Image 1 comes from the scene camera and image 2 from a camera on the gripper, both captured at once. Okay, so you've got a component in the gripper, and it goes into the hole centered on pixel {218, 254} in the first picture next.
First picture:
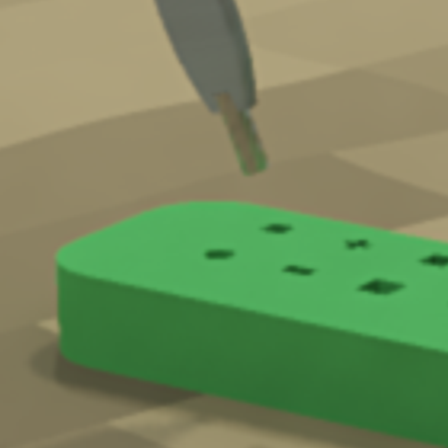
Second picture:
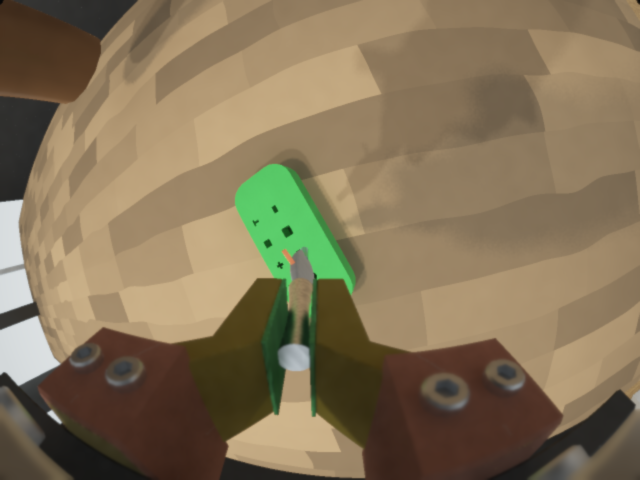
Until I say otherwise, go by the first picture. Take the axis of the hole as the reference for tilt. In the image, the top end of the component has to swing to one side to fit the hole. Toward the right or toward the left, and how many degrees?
Toward the right, 18°
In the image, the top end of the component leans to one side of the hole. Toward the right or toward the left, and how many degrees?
Toward the left, 18°
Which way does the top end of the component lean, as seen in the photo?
Left
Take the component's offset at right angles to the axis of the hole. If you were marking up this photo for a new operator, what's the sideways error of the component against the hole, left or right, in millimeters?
Right, 5.4 mm
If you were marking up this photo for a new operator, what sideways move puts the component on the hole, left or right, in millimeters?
Left, 5.4 mm
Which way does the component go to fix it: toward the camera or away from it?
Away from the camera, 16.2 mm.
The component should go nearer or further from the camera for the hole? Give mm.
Further, 16.2 mm.
